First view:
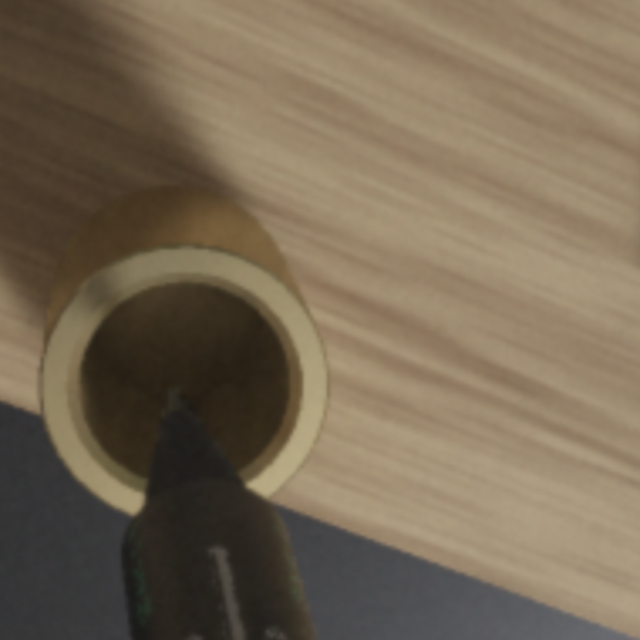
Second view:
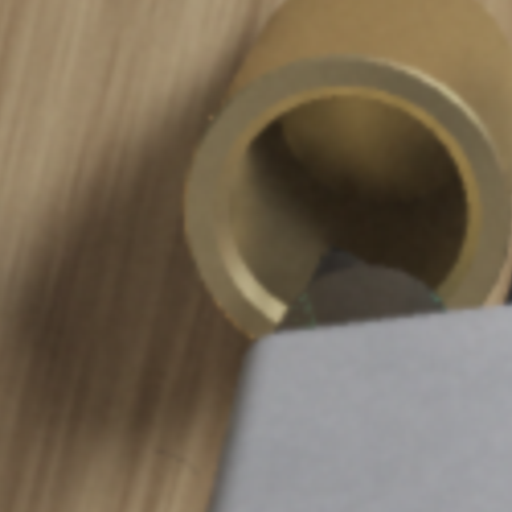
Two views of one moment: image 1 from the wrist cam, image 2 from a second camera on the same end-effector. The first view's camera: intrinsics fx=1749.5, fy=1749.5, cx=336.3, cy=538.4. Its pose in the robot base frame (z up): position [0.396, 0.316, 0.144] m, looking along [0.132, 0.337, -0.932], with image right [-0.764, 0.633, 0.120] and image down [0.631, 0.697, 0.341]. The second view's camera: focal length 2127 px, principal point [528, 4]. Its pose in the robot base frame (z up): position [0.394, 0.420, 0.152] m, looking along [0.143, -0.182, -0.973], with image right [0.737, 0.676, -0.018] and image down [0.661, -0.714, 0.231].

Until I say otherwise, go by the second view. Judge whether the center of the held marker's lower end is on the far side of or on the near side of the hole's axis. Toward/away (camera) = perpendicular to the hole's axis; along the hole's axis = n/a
Far side

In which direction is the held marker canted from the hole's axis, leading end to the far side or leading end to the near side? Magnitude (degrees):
8° to the far side

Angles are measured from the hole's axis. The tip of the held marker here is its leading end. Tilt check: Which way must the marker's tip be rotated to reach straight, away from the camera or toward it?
The tip must be rotated 8° toward the camera.

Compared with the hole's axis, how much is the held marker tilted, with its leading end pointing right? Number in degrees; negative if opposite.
-9

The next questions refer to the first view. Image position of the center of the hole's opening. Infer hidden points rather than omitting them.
[185, 389]

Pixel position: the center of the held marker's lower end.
[174, 394]

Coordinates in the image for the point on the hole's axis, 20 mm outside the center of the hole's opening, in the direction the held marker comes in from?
[194, 443]

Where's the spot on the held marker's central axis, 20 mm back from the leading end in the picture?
[193, 490]

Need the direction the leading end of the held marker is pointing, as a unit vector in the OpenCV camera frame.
[-0.17, -0.52, 0.84]

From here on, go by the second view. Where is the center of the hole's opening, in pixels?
[347, 216]

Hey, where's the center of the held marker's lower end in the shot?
[331, 253]

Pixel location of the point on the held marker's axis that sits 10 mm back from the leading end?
[341, 283]

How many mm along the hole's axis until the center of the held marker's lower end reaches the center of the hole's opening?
5.9 mm

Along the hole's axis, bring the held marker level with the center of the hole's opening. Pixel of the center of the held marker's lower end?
[338, 231]

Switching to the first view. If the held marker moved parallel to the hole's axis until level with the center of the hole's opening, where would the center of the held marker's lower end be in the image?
[172, 379]

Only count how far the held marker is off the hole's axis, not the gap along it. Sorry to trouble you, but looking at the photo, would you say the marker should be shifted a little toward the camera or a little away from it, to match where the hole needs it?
away
